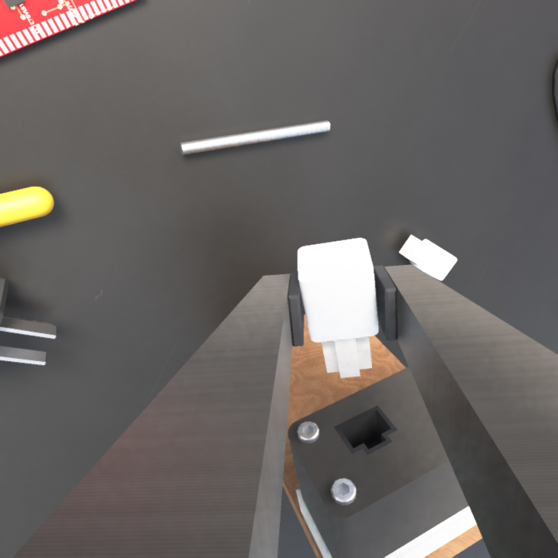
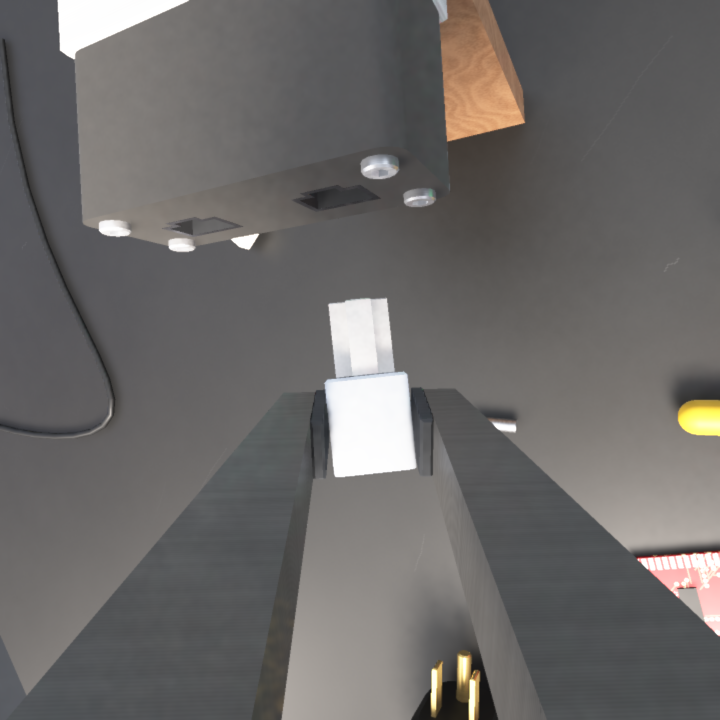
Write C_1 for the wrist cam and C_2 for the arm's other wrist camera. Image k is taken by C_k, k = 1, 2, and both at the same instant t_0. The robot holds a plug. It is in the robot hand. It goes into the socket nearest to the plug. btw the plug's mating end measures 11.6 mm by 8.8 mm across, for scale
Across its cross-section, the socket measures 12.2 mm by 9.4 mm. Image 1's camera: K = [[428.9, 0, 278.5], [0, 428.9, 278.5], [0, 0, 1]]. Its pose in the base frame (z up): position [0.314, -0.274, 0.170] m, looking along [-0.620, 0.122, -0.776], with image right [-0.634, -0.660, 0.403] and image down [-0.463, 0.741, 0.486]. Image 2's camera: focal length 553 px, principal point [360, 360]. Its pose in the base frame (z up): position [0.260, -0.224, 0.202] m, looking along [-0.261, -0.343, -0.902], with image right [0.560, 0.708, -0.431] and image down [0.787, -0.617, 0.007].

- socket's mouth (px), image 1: [365, 428]
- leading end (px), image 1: [348, 361]
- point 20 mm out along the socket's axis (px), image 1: [362, 380]
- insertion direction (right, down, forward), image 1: [0.15, 0.80, 0.58]
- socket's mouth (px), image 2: [336, 199]
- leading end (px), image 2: [357, 302]
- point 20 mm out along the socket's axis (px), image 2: [342, 303]
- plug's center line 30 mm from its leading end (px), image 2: [373, 449]
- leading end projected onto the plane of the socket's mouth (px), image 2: [352, 209]
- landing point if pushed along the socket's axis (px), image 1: [351, 406]

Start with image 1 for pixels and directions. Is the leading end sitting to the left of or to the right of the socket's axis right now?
left

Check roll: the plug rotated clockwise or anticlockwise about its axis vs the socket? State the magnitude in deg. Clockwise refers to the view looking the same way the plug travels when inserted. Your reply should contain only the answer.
clockwise, 26°

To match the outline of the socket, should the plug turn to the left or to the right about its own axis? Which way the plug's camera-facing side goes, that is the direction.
right

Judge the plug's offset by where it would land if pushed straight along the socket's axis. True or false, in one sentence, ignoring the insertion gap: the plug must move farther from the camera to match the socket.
False, it must not move farther from the camera.

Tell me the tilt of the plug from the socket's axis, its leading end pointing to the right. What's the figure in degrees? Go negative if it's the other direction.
+3

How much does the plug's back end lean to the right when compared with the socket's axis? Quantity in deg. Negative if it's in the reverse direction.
-3
